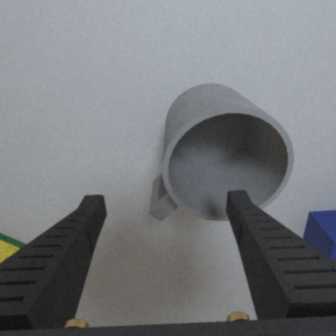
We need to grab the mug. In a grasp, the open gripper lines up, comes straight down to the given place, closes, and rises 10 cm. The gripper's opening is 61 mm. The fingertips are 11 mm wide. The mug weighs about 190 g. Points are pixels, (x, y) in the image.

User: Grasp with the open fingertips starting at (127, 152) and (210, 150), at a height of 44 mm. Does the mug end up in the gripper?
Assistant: Yes.
